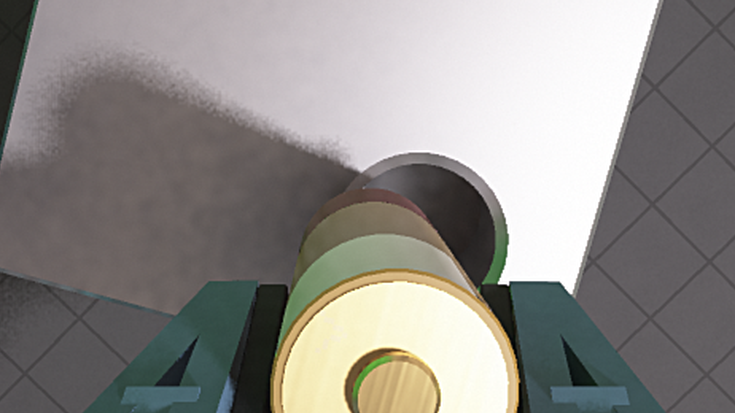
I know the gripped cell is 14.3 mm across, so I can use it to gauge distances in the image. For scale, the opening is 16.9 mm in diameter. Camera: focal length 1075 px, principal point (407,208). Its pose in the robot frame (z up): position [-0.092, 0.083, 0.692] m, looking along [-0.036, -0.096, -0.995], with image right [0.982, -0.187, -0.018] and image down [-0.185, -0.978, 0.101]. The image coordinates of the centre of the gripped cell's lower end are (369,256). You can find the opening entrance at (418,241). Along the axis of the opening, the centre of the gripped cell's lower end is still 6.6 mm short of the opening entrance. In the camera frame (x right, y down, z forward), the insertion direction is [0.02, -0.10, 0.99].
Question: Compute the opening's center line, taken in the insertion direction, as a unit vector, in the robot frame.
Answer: [0.00, 0.00, -1.00]

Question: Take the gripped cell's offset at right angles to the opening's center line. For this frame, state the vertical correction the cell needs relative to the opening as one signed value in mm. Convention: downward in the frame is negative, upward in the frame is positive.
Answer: +0.6 mm

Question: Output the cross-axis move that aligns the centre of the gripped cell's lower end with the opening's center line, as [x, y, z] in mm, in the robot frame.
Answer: [5.1, -0.3, 0.0]

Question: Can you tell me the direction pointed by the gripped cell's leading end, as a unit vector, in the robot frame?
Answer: [-0.08, 0.03, -1.00]

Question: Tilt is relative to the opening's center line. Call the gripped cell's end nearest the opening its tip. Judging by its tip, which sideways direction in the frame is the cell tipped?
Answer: Left

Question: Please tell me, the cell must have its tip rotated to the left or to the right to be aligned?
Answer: To the right.

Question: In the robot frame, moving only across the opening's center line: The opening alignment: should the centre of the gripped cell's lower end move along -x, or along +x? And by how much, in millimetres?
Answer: 5.1 mm +x

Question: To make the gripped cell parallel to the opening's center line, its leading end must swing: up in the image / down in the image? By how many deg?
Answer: 1° down

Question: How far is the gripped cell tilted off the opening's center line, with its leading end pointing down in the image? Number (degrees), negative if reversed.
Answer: -1

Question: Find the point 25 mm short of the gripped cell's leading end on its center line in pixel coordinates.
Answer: (378,305)

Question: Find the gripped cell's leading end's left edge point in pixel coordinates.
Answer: (299,257)

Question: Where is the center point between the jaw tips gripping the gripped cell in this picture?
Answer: (385,326)

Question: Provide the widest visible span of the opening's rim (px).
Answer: 155

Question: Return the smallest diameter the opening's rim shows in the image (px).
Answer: 152

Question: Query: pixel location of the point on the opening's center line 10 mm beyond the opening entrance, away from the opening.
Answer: (418,255)

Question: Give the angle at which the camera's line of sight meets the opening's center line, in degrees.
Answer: 8

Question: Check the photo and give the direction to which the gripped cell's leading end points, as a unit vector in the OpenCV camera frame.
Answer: [-0.07, -0.11, 0.99]

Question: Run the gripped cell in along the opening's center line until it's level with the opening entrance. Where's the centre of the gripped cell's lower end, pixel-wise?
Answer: (372,247)

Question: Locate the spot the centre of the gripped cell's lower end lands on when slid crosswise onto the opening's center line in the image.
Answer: (418,250)
